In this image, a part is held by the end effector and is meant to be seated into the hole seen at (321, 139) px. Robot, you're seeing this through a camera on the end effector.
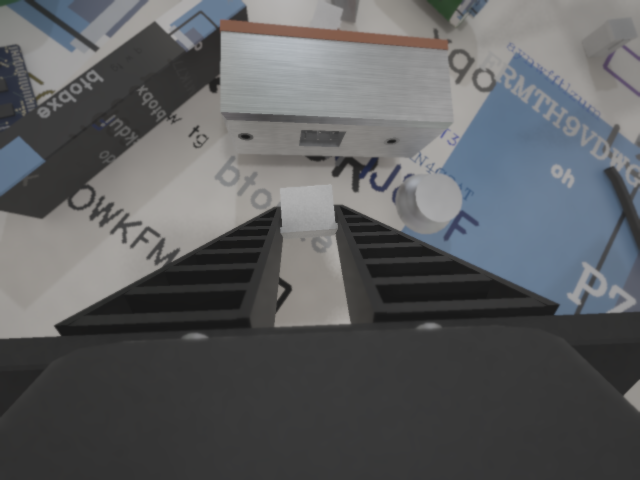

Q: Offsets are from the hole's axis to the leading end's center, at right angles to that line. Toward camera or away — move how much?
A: 12.7 mm away from the camera.
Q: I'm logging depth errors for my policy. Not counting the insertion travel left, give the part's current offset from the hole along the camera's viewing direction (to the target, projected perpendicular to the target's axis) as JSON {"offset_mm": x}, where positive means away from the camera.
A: {"offset_mm": -12.7}
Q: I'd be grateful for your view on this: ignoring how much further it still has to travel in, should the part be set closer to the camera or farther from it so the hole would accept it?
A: farther
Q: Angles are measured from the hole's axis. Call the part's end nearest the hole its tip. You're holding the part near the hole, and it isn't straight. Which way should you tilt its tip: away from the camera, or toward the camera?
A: toward
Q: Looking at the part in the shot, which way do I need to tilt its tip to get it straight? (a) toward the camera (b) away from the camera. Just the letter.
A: a
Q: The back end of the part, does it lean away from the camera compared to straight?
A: No
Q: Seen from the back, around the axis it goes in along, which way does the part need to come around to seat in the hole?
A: Clockwise
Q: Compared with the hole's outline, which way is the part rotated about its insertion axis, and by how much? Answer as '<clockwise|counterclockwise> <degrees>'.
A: counterclockwise 7
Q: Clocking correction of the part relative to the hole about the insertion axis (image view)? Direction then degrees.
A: CW 7 deg
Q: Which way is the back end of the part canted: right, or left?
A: It's canted right.
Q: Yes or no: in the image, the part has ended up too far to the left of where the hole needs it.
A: Yes
